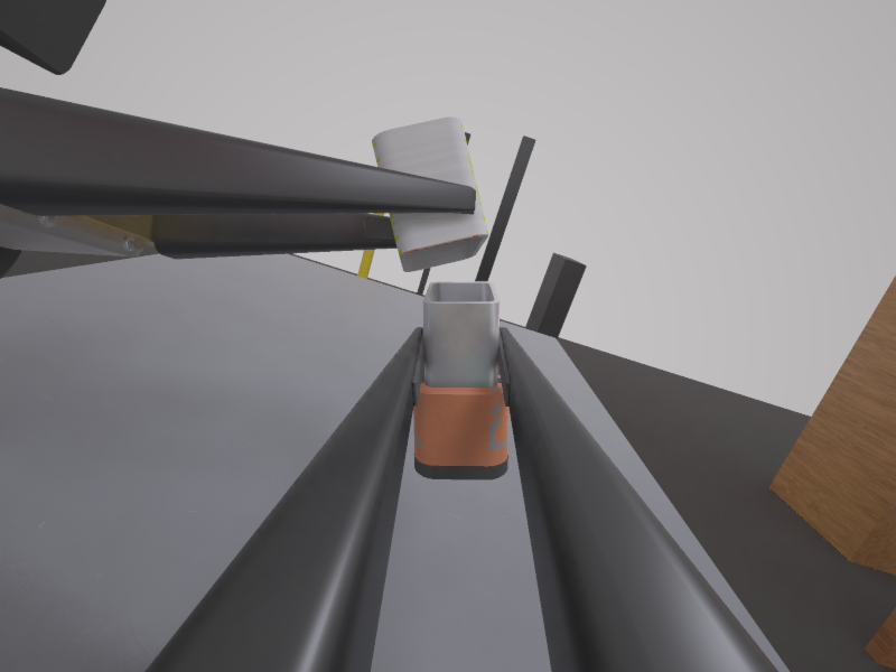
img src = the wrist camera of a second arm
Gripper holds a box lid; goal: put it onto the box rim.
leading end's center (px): (442, 255)
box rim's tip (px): (461, 291)
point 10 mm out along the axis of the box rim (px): (461, 259)
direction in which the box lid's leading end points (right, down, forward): [0.23, 0.97, 0.00]
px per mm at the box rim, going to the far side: 0.6
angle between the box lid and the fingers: 73°
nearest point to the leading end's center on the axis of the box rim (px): (461, 258)
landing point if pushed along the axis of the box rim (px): (442, 287)

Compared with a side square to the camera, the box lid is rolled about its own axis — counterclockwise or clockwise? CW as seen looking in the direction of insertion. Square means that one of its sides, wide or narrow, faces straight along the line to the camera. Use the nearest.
counterclockwise

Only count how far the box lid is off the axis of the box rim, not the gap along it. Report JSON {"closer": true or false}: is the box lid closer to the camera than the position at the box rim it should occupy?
{"closer": false}

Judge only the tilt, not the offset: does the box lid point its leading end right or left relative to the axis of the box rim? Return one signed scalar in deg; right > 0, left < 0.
13

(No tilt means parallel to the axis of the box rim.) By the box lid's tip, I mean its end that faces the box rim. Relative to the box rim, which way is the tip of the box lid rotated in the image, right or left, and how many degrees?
Right, 13 degrees

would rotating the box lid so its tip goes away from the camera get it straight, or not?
yes

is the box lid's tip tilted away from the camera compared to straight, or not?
no

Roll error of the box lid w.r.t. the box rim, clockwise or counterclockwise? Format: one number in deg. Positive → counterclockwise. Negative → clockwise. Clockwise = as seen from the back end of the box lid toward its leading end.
7

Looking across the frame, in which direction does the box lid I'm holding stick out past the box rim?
To the left.

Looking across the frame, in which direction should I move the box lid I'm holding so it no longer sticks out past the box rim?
To the right.
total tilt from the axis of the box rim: 21°
